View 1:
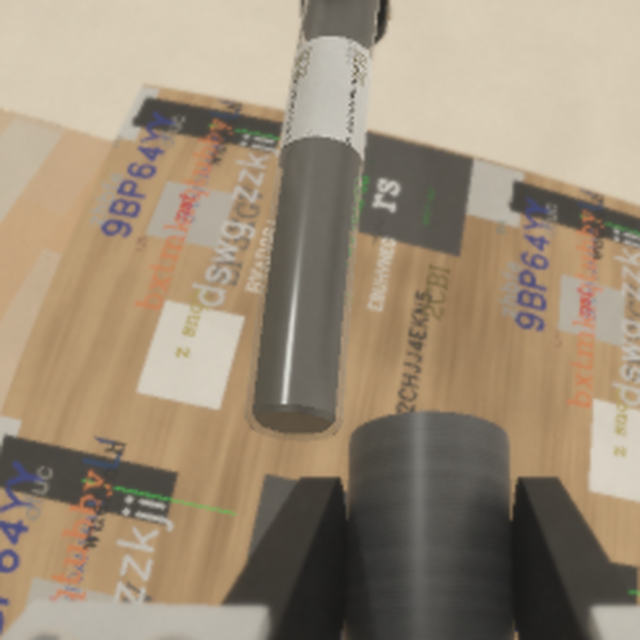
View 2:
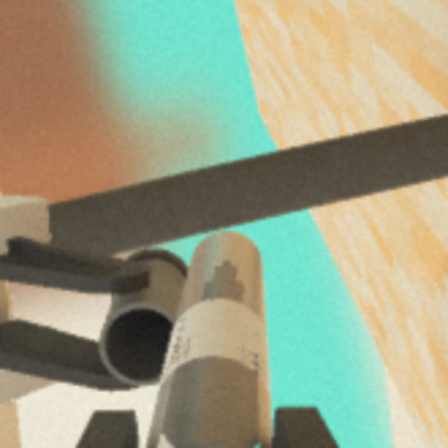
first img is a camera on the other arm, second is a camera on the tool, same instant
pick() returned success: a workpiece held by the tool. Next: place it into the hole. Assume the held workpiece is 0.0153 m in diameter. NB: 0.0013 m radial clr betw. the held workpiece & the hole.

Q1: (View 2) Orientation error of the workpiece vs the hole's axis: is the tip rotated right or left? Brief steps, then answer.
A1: Tip at (226, 264)
50 mm back along its center line: (219, 344)
If it were straight, that would be at (236, 334)
The difference has a component of 16.1 px left
At about 6.3 px/mm, that's 16.1 / 6.3 = 2.6 mm
Its rear end leans asin(2.6 / 50) = 3° that way, so its tip points right
Answer: Right

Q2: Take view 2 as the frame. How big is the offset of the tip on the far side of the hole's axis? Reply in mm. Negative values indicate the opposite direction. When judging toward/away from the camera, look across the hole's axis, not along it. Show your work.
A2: View 2: tip at (226, 264), hole at (142, 345)
View 1: tip at (292, 427), hole at (429, 442)
Let g be the gap along the axis, d the offset away from view 2's camera, and s the offset to the right in view 2
s ≈ 17.4 mm
In view 2 it looks -20.3 mm out along the axis: 0.32 g + 0.94 d - 0.13 s = -20.3
In view 1 it looks 2.5 mm out along the axis: 0.93 g + 0.03 d - 0.36 s = 2.5
Solving: g = 10.2 mm, d = -22.6 mm
Answer: -22.6

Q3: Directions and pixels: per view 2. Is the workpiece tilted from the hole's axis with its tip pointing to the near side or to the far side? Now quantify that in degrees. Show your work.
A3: Tip at (226, 264)
50 mm back along its center line: (219, 344)
If it were straight, that would be at (236, 334)
The difference has a component of 10.9 px to the far side
At about 6.02 px/mm, that's 10.9 / 6.02 = 1.8 mm
Its rear end leans asin(1.8 / 50) = 2° that way, so its tip points to the near side
Answer: Near side, 2°

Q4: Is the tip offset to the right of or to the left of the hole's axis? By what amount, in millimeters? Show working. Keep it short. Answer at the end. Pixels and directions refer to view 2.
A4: Tip at (226, 264), hole at (142, 345)
Gap along the axis ≈ 10.2 mm
Pushed straight in, it lands at (225, 254)
Its miss has a component of 76.9 px right
Scale that way ≈ 4.41 px/mm
Offset = 76.9 / 4.41 = 17.4 mm
Answer: Right, 17.4 mm

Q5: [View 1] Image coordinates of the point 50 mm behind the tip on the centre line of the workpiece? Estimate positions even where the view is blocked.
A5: (320, 165)

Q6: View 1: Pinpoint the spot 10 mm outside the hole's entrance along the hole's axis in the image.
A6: (429, 372)

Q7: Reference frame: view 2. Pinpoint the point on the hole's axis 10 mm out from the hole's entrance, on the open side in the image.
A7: (139, 359)

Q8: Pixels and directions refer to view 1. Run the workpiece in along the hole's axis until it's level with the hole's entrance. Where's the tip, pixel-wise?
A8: (289, 490)
